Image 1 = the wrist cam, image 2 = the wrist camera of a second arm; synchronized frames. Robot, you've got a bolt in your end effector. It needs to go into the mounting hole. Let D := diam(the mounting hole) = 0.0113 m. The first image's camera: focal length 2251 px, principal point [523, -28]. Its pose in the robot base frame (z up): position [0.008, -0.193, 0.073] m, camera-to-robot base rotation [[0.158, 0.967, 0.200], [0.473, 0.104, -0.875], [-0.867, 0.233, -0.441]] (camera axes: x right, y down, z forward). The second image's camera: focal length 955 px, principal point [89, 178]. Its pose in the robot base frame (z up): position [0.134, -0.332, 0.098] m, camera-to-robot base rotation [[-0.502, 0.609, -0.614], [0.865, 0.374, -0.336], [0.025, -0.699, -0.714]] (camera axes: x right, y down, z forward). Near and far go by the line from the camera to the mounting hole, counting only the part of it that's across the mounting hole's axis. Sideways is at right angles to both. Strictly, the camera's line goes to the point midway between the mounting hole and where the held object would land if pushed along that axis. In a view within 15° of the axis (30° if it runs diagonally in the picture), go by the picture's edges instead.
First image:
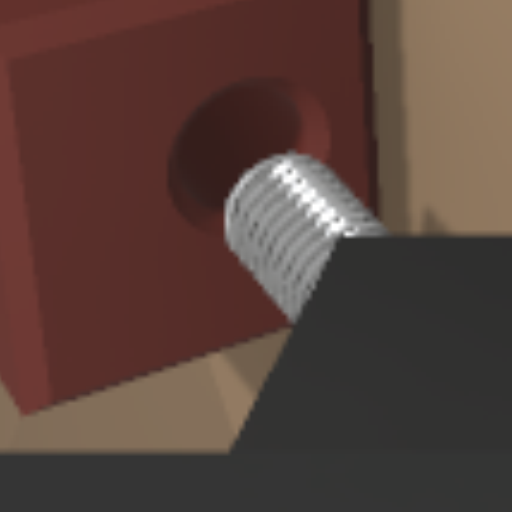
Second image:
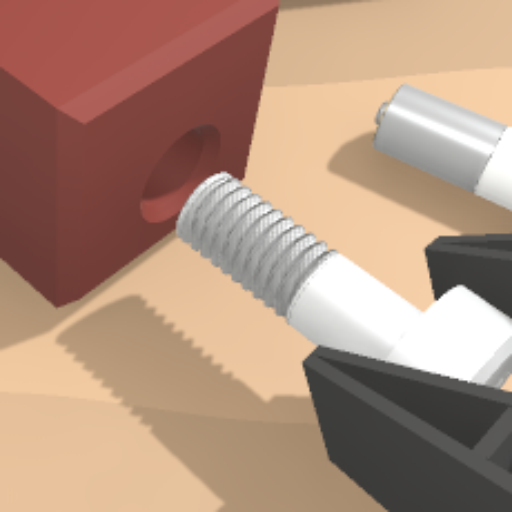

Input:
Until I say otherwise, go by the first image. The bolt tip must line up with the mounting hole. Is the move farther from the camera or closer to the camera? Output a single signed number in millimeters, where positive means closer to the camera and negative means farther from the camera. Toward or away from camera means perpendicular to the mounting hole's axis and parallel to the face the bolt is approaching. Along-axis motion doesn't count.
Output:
2
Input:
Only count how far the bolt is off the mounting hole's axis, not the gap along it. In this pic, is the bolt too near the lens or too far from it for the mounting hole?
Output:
Too far
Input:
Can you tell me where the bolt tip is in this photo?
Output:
[278, 206]
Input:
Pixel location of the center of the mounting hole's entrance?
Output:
[249, 157]
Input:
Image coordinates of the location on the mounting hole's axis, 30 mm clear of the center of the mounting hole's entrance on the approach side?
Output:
[421, 346]
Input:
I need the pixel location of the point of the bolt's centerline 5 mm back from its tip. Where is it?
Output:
[305, 236]
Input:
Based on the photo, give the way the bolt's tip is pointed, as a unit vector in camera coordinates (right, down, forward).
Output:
[-0.50, -0.39, 0.78]
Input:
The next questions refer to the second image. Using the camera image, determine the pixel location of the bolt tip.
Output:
[203, 205]
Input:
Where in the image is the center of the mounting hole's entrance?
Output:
[181, 174]
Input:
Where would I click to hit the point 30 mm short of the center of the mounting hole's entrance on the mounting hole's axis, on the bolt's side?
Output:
[385, 322]
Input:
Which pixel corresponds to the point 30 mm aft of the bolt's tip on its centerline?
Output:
[415, 364]
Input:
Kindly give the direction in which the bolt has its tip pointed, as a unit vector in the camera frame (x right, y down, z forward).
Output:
[-0.68, -0.54, 0.50]
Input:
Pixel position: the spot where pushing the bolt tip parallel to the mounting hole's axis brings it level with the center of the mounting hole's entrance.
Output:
[171, 181]
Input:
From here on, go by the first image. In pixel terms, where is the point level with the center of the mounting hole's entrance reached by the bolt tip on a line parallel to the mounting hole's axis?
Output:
[251, 176]
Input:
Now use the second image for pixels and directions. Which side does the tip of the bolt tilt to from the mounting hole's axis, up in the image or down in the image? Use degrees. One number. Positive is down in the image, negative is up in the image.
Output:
0
